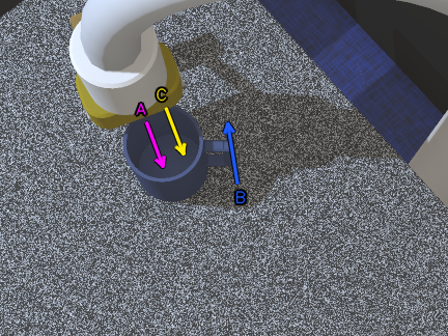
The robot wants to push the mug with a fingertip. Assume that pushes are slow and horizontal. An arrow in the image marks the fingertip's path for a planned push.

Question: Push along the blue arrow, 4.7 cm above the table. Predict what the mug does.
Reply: It slides, and turns counterclockwise by about 35° (seen from above).

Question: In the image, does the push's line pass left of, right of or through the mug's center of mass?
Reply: Right of it

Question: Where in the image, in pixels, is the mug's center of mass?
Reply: (174, 157)

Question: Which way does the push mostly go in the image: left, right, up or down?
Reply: up

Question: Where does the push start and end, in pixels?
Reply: From (237, 182) to (227, 123)
